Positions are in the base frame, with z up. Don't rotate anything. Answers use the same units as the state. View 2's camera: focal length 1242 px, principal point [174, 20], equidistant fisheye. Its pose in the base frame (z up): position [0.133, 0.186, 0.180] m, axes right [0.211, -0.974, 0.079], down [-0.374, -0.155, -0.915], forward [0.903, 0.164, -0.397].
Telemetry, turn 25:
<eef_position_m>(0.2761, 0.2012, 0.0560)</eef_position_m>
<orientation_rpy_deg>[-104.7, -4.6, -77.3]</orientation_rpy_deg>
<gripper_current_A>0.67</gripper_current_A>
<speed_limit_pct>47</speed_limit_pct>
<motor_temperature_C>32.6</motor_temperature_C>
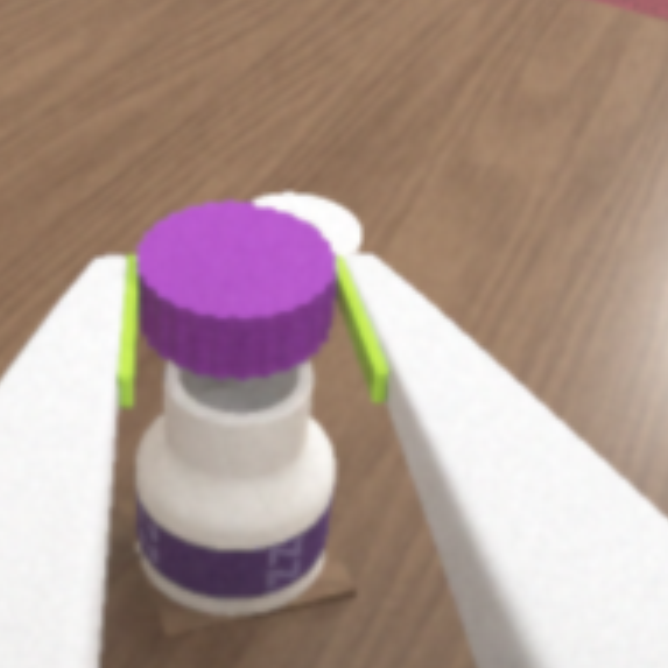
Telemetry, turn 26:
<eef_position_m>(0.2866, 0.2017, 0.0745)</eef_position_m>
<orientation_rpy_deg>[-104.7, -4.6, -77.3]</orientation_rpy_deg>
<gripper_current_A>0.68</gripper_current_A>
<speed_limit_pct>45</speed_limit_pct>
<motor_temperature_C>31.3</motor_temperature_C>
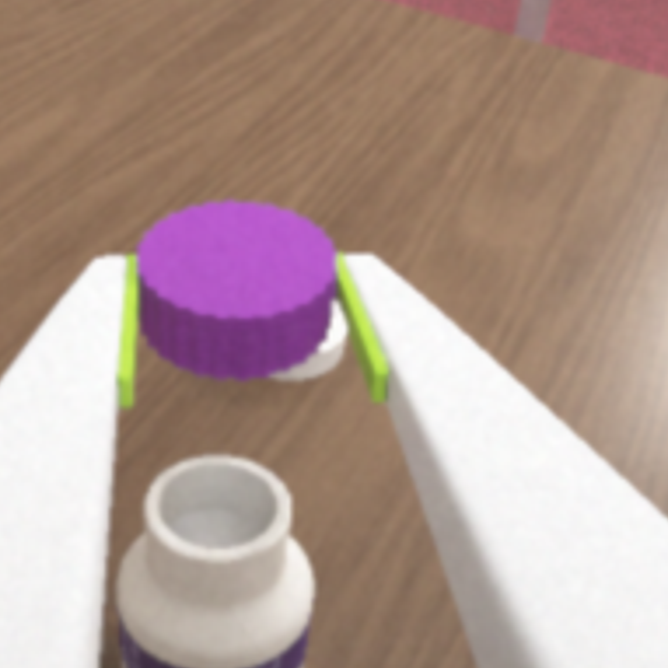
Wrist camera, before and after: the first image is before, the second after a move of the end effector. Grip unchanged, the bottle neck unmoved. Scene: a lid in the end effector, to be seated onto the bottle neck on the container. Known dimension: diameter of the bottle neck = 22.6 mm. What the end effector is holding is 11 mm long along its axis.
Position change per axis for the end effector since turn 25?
(0.0105, 0.0005, 0.0185)
